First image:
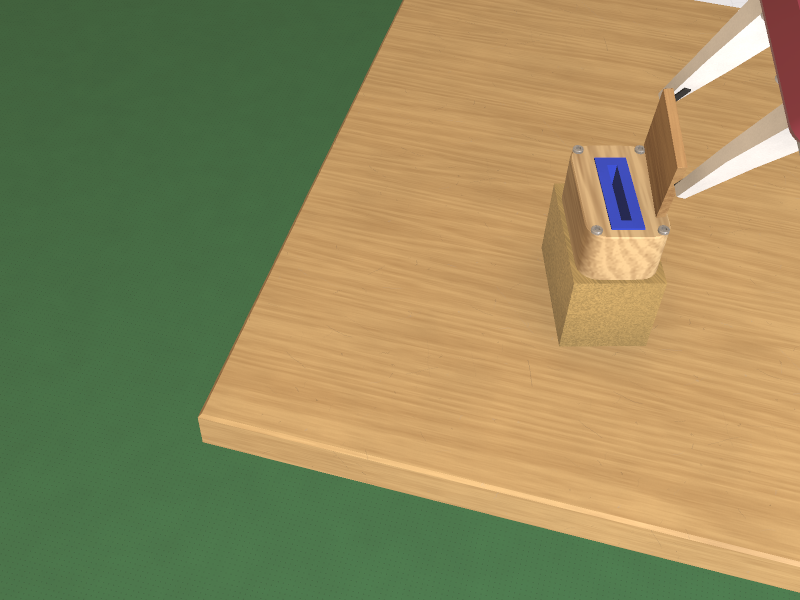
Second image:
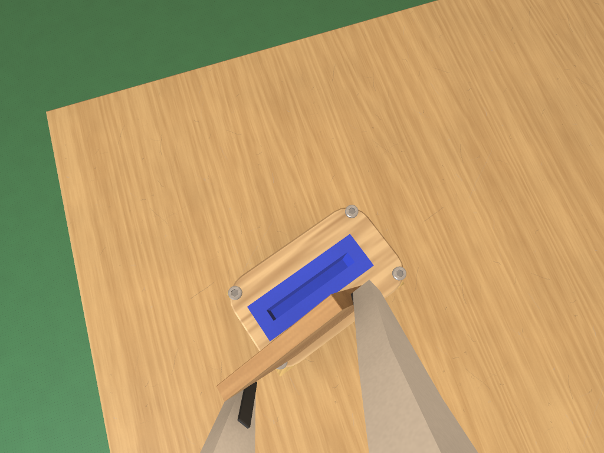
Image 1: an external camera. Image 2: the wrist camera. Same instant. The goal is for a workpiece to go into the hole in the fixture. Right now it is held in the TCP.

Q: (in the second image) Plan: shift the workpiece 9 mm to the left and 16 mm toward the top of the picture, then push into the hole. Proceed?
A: Not yet. Swing the workpiece's top 20° to the right and 7° toward the top of the picture, pivoting on its lower end. Then make that move, and slide it straight in.
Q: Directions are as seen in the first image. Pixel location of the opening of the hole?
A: [619, 191]
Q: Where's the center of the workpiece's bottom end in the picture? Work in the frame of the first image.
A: [654, 180]
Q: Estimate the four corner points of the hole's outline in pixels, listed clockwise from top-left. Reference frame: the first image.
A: [607, 164], [617, 164], [631, 220], [621, 220]
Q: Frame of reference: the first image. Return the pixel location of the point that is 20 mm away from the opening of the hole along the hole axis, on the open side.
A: [625, 165]
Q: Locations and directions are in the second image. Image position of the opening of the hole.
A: [311, 285]
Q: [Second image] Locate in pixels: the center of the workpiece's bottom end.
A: [332, 319]
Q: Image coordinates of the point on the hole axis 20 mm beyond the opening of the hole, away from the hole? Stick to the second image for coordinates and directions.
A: [312, 282]
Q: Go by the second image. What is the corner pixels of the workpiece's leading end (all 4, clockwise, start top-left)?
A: [290, 345], [370, 282], [377, 292], [297, 355]
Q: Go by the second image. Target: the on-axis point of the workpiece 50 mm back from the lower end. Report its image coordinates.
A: [289, 342]
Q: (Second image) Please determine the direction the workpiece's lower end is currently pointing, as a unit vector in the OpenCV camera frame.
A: [0.35, 0.09, 0.93]
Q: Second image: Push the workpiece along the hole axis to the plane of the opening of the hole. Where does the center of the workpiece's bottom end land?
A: [331, 319]
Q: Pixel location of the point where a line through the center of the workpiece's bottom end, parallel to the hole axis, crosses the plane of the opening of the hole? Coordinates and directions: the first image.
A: [650, 193]
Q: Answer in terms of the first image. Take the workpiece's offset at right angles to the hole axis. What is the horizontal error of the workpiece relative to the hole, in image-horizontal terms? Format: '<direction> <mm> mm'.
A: right 18 mm
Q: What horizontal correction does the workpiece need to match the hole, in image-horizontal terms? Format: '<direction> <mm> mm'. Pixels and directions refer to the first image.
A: left 18 mm
